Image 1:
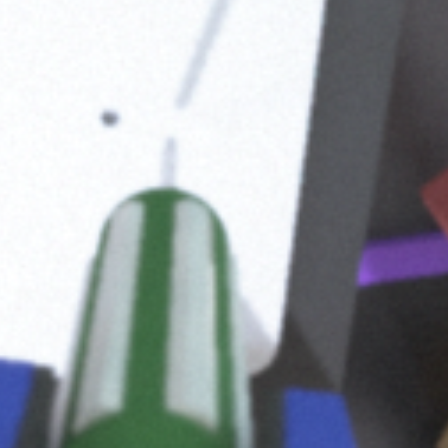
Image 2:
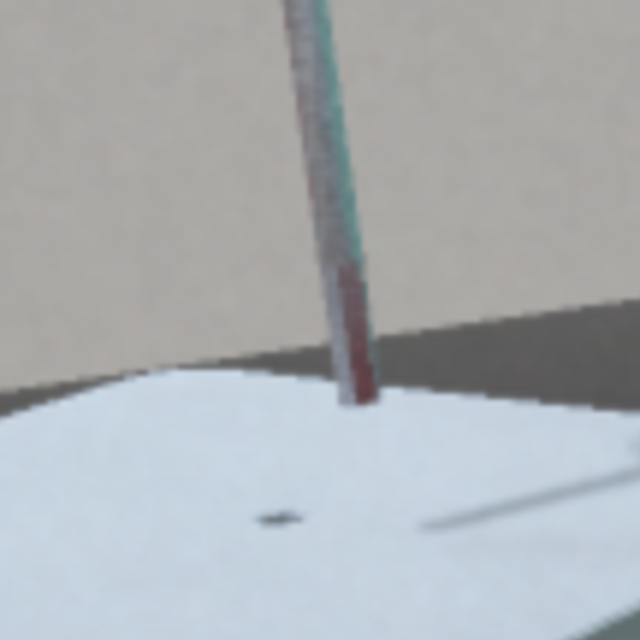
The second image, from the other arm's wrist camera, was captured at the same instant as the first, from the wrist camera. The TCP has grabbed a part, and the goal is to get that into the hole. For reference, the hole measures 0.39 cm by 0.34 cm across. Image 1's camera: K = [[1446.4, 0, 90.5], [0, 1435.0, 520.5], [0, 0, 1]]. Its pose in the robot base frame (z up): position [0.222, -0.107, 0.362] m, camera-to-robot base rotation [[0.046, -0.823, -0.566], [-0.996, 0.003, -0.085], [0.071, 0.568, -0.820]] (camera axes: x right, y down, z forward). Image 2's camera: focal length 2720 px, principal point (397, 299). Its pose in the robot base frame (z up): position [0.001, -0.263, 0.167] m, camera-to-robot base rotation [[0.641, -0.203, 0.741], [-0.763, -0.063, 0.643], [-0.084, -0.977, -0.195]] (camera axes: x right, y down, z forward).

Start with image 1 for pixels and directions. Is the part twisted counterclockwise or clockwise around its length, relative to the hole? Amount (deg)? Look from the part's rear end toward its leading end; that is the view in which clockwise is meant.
Hard to tell from this view: probably between 18° clockwise and 31° counterclockwise. I'd look again from closer, or from another side.

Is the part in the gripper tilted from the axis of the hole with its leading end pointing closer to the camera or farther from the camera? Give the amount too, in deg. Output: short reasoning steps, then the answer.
Leading end at (170, 143)
50 mm back along its center line: (164, 236)
If it were straight, that would be at (211, 266)
The difference has a component of 40.7 px closer to the camera
At about 6.44 px/mm, that's 40.7 / 6.44 = 6.3 mm
Its rear end leans asin(6.3 / 50) = 7° that way, so its leading end points farther from the camera
Answer: Farther, 7°

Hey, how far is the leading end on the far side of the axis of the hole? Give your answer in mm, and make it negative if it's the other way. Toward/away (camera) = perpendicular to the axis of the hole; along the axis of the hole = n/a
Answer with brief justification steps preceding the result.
Image 1: leading end at (170, 143), hole at (110, 118)
Image 2: leading end at (361, 406), hole at (281, 517)
Let g be the gap along the axis, d the offset away from image 1's camera, and s the offset to the right in image 1
s ≈ 8.7 mm
In image 1 it looks 6.6 mm out along the axis: 0.34 g + 0.94 d - 0.05 s = 6.6
In image 2 it looks 7.1 mm out along the axis: 0.96 g - 0.24 d - 0.11 s = 7.1
Solving: g = 9.4 mm, d = 4.1 mm
Answer: +4.1

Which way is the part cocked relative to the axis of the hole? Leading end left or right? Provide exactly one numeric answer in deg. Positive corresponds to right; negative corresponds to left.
+6
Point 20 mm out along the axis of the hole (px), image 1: (120, 159)
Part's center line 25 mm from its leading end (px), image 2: (311, 47)
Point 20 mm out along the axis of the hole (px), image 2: (254, 246)
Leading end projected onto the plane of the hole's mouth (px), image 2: (373, 536)
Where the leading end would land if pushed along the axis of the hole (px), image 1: (164, 124)
